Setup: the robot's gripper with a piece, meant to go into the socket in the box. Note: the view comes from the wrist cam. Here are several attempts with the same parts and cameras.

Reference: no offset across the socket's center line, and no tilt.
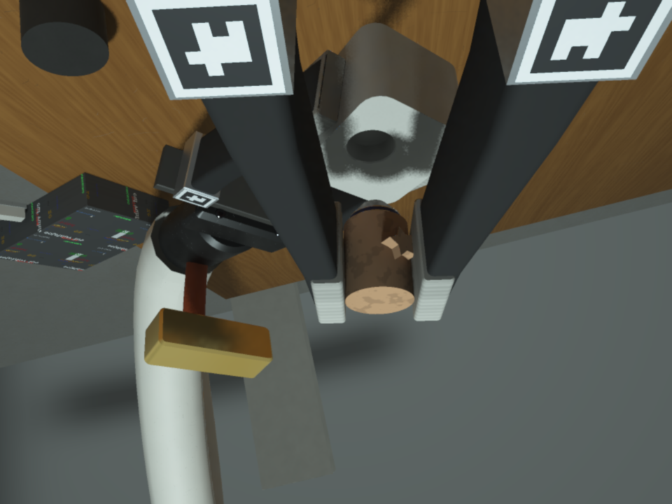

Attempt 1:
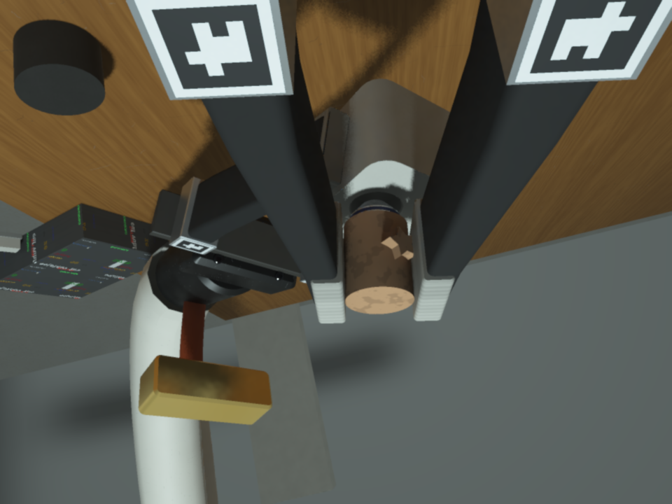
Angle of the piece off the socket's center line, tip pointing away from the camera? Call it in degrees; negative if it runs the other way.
-1

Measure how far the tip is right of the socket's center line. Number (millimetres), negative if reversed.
-0.5

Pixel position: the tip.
(374, 206)

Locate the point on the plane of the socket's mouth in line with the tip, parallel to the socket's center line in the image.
(374, 203)

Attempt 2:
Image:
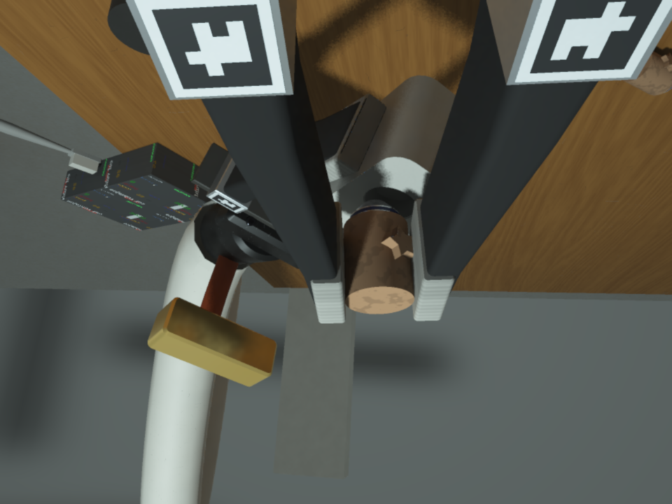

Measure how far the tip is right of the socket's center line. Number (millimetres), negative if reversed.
-4.5

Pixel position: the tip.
(374, 206)

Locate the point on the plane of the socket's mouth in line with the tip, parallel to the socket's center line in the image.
(375, 201)

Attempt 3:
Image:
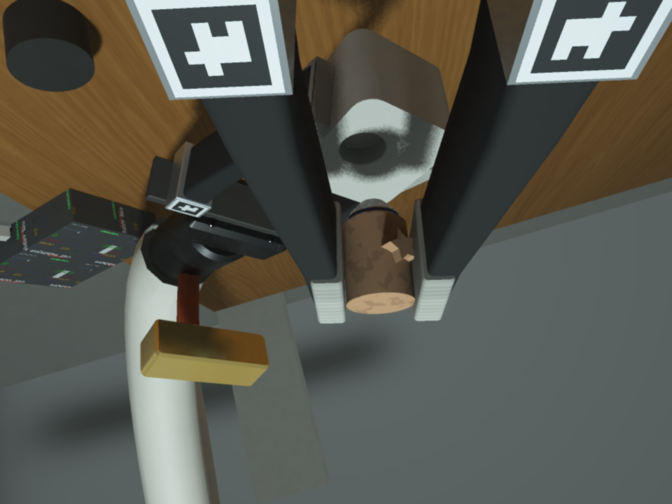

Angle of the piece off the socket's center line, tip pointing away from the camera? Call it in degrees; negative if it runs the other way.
-6

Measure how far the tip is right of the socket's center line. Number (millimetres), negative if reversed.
0.9

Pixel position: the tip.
(371, 205)

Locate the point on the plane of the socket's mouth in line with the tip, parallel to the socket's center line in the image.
(364, 139)

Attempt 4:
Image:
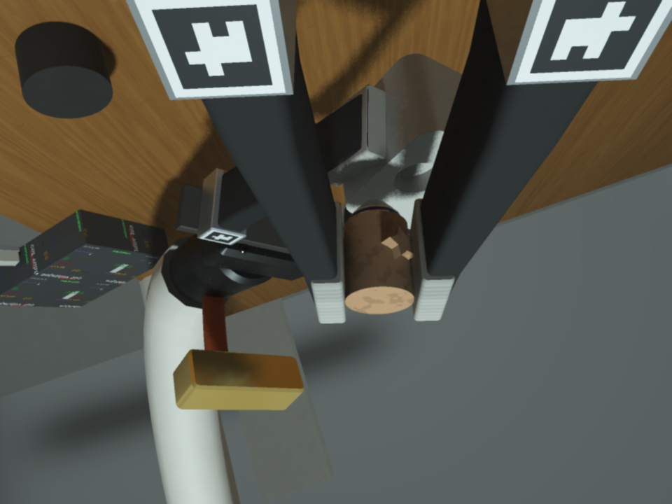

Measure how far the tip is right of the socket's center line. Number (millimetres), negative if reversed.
-15.6

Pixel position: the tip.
(374, 206)

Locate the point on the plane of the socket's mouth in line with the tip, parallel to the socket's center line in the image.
(369, 178)
